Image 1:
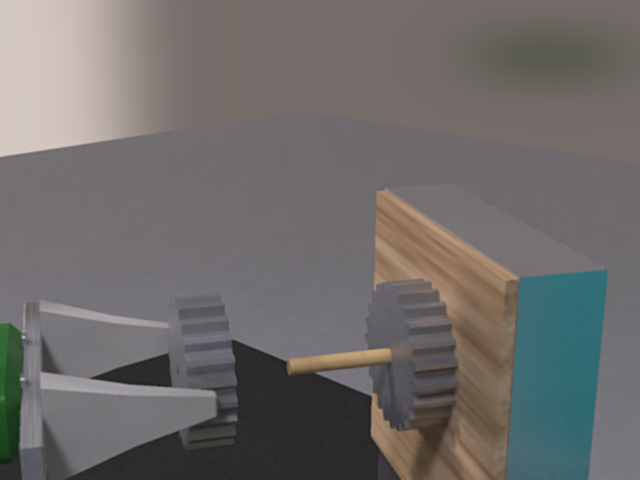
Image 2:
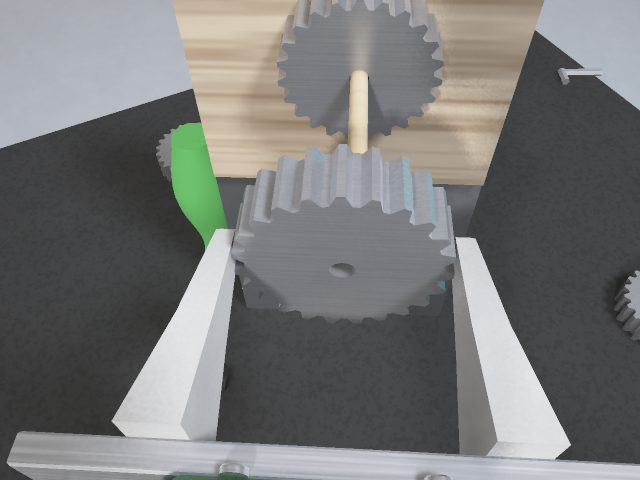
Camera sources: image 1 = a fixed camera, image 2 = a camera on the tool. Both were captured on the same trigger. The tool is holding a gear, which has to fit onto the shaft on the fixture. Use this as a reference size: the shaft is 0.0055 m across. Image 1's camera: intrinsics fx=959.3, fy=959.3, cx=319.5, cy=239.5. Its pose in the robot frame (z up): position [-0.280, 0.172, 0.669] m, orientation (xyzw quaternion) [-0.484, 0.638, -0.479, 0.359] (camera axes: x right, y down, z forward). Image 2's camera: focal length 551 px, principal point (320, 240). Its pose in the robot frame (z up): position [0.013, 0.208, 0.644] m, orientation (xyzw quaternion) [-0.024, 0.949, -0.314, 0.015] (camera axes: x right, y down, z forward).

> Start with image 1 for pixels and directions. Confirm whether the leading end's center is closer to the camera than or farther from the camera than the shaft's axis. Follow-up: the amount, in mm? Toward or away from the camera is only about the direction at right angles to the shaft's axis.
2 mm farther

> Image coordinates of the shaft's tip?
(288, 367)

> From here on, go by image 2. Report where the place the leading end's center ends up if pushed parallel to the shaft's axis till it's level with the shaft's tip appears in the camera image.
(346, 157)

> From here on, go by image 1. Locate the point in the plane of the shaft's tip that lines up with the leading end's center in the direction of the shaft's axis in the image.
(286, 361)

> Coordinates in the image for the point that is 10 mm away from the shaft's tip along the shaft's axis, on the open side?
(259, 370)

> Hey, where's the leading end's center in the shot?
(222, 368)

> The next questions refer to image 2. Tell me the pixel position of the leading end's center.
(344, 220)

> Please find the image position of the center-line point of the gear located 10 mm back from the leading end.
(343, 253)

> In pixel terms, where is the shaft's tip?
(357, 160)

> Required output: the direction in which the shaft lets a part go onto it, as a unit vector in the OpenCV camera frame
[0.06, -0.80, 0.60]

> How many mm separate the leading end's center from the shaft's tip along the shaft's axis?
22 mm

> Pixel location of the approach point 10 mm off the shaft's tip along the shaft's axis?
(356, 187)

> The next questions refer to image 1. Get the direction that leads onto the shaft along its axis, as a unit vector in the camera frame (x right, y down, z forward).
[0.96, -0.07, 0.26]

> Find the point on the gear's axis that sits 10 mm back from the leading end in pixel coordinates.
(192, 371)

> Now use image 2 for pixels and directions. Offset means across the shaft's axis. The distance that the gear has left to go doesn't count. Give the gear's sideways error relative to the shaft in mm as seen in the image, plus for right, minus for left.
-3 mm
